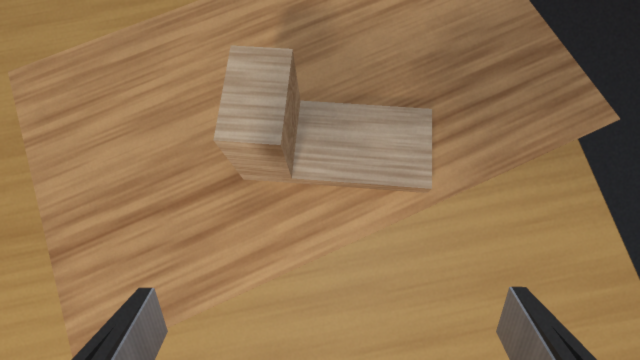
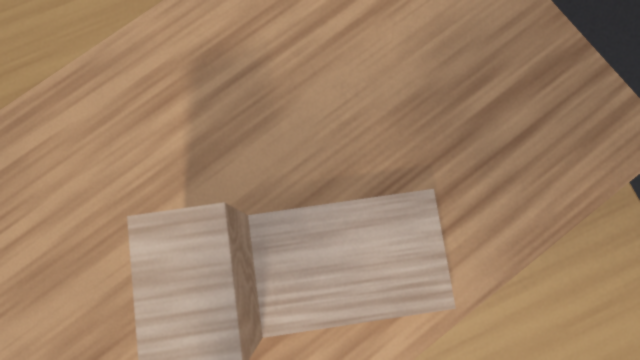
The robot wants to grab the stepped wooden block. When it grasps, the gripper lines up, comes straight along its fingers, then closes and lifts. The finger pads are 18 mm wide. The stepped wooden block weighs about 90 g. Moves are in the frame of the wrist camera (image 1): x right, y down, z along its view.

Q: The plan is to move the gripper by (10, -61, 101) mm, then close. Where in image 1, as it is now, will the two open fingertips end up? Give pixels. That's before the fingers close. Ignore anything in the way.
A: (257, 138) and (430, 136)

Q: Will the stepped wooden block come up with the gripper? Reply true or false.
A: false

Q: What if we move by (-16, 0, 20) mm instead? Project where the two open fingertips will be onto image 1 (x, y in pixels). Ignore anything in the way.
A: (141, 289) and (426, 288)
